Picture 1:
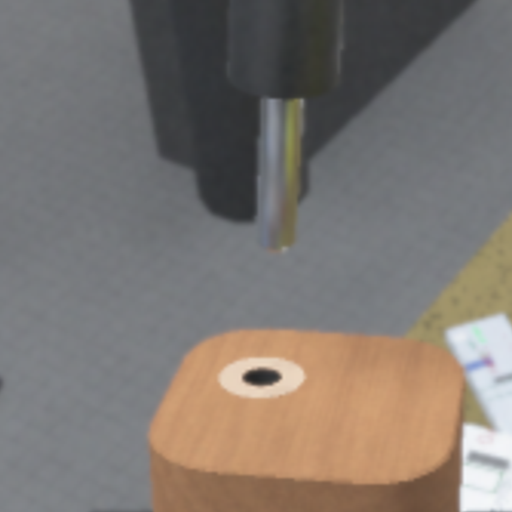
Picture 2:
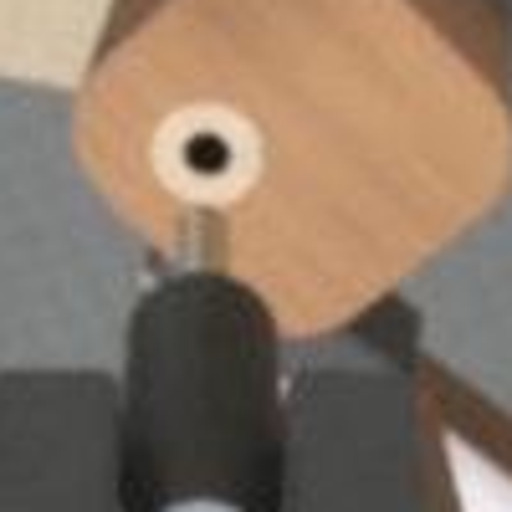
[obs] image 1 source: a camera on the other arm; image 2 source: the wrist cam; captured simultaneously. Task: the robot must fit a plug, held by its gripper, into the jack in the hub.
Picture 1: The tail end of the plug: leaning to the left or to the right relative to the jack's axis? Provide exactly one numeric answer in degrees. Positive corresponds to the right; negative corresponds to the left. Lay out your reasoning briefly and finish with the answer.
Tip at [275, 245]
20 mm back along its center line: [284, 57]
If it were straight, that would be at [271, 51]
The difference has a component of 12.1 px to the right
At about 10.54 px/mm, that's 12.1 / 10.54 = 1.1 mm
Its tail end leans asin(1.1 / 20) = 3° that way, so its tip points to the left
Final answer: 3
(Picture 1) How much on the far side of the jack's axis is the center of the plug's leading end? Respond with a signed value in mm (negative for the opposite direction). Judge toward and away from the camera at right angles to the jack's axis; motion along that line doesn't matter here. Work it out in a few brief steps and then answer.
Picture 1: tip at [275, 245], jack at [261, 377]
Picture 2: tip at [202, 223], jack at [207, 154]
Let g be the gap along the axis, d the offset away from picture 1's camera, and s the offset to the right in picture 1
s ≈ 1.7 mm
In picture 1 it looks 13.1 mm out along the axis: 0.88 g + 0.47 d = 13.1
In picture 2 it looks 1.0 mm across the axis (right is positive): -0.93 d + 0.37 s = 1.0
Solving: g = 15.1 mm, d = -0.4 mm
Final answer: -0.4
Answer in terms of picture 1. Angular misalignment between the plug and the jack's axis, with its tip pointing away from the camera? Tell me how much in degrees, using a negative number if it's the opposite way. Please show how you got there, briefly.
If it were straight, the plug would be seen about 67° from end-on
It's seen about 62° from end-on
Its tail end leans 67 - 62 = 5° nearer to the camera, so its tip points further from the camera
Final answer: 5
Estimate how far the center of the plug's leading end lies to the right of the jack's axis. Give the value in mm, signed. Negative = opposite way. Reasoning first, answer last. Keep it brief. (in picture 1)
Tip at [275, 245], jack at [261, 377]
Gap along the axis ≈ 15.0 mm
Pushed straight in, it lands at [278, 378]
Its miss has a component of 16.3 px to the right
Scale that way ≈ 9.61 px/mm
Offset = 16.3 / 9.61 = 1.7 mm
Final answer: 1.7
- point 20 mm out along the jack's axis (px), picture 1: [257, 197]
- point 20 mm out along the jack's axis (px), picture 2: [178, 267]
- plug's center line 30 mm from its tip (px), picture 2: [202, 428]
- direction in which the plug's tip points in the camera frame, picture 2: [0.02, -0.35, 0.94]
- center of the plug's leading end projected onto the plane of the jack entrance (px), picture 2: [222, 141]
